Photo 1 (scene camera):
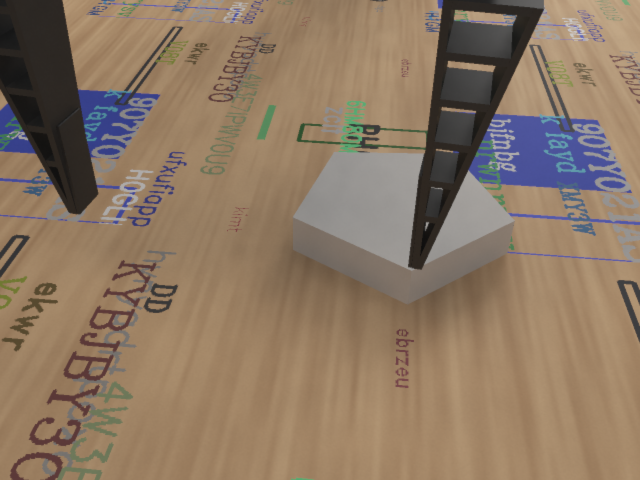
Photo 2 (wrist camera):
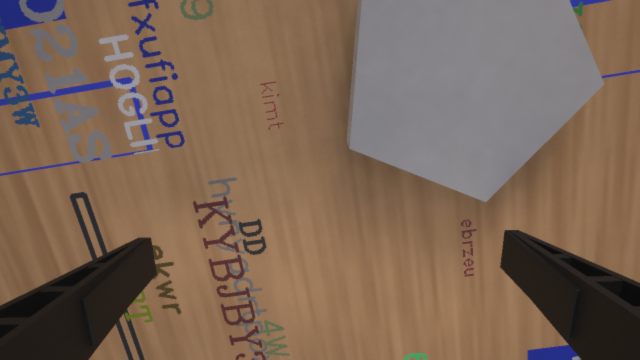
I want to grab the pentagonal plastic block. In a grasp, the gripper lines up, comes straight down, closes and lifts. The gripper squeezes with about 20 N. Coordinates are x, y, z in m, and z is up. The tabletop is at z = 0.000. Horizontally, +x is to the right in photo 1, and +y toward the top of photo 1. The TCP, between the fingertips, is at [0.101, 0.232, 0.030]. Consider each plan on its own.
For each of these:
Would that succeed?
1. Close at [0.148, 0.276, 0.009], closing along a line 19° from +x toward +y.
Yes.
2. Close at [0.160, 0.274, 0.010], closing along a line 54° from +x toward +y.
Yes.
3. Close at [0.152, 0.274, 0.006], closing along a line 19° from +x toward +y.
Yes.
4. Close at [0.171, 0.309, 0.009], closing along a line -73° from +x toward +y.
No.
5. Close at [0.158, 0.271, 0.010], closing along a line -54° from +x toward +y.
Yes.
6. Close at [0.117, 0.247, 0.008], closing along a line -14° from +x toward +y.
No.
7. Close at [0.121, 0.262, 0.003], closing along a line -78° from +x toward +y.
No.
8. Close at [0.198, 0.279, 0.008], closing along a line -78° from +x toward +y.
No.
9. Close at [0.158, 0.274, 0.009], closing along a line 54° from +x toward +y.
Yes.
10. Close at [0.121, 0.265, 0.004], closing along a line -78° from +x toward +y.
No.
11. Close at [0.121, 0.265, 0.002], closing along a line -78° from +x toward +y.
No.
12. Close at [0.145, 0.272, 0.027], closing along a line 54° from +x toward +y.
No.
